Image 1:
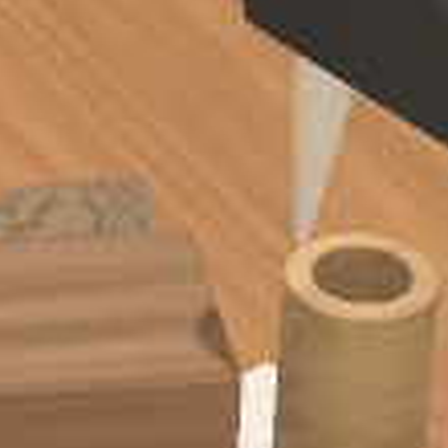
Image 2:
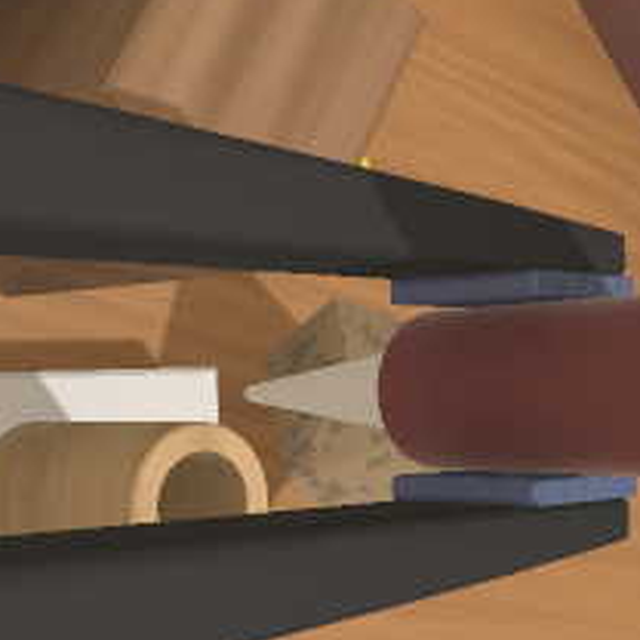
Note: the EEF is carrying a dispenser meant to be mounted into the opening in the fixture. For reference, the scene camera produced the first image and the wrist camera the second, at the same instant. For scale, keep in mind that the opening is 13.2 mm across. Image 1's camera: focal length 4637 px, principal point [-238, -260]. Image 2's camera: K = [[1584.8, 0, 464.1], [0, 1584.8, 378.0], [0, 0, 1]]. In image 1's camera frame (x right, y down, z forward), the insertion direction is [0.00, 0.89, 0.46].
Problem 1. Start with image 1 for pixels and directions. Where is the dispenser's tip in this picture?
[300, 240]
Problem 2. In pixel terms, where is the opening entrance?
[362, 274]
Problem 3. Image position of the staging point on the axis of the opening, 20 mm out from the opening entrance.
[372, 143]
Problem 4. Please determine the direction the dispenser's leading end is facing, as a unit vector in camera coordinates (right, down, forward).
[-0.06, 0.84, 0.53]
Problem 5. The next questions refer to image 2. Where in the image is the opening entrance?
[203, 506]
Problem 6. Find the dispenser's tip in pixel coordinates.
[251, 393]
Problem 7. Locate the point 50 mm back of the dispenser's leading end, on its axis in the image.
[555, 387]
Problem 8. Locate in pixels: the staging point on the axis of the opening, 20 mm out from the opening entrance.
[313, 513]
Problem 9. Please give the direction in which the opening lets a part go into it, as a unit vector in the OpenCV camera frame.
[-0.71, 0.02, 0.70]
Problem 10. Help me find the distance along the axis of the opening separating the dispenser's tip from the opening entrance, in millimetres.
11.4 mm
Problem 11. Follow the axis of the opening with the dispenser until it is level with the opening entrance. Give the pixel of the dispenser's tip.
[191, 394]
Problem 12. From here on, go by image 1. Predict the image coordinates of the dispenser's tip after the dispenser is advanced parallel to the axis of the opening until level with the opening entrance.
[294, 316]
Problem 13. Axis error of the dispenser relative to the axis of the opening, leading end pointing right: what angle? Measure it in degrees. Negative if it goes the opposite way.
-4
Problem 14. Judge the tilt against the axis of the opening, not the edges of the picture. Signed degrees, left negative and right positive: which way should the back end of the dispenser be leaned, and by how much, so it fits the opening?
-4°
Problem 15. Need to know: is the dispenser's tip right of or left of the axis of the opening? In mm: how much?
left, 8.1 mm
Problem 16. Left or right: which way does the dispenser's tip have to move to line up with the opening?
right
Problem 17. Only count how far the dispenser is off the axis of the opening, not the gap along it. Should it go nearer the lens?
No
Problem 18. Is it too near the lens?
Yes
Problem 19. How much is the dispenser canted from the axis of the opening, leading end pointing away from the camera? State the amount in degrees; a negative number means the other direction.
4
